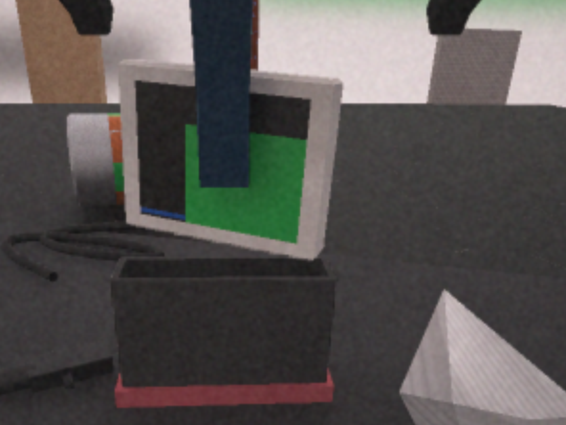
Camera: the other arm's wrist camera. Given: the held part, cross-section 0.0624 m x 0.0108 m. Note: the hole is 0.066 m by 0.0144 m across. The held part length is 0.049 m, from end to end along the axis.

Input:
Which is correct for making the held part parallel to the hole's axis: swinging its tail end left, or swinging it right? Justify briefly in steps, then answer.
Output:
Leading end at [222, 238]
10 mm back along its center line: [223, 207]
If it were straight, that would be at [221, 207]
The difference has a component of 1.3 px right
At about 3.3 px/mm, that's 1.3 / 3.3 = 0.4 mm
Its tail end leans asin(0.4 / 10) = 2° that way, so its leading end points left
=> left
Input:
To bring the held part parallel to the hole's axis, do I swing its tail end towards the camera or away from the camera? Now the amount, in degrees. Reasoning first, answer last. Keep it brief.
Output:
Leading end at [222, 238]
10 mm back along its center line: [223, 207]
If it were straight, that would be at [221, 207]
The difference has a component of 0.1 px away from the camera
At about 1.01 px/mm, that's 0.1 / 1.01 = 0.1 mm
Its tail end leans asin(0.1 / 10) = 1° that way, so its leading end points towards the camera
=> towards, 1°
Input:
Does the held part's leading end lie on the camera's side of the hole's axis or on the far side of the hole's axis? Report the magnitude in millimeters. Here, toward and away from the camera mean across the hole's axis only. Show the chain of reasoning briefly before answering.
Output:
Leading end at [222, 238], hole at [225, 267]
Gap along the axis ≈ 11.2 mm
Pushed straight in, it lands at [222, 271]
Its miss has a component of 3.5 px towards the camera
Scale that way ≈ 1.28 px/mm
Offset = 3.5 / 1.28 = 2.7 mm
=> camera's side, 2.7 mm
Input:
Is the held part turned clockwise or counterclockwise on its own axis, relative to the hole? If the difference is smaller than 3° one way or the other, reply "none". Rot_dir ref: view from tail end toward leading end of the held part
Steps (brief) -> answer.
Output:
Across its leading end, its midline runs from [139, 221] to [314, 256]
Matched to the hole, that would run from [123, 234] to [316, 241]
So it's rolled about 25° clockwise
=> clockwise
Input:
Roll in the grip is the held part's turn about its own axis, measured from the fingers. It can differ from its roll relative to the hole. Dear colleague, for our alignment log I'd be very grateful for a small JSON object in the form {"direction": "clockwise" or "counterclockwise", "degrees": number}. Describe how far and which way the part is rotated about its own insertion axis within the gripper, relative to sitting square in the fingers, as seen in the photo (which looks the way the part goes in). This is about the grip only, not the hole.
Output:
{"direction": "clockwise", "degrees": 25}
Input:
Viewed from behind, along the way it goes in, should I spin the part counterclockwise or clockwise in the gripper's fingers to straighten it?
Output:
counterclockwise
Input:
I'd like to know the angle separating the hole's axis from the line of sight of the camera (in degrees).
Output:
66°
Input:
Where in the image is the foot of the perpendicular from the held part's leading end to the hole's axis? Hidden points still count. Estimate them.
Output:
[225, 235]
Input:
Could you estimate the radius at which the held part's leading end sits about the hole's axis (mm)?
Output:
2.9 mm
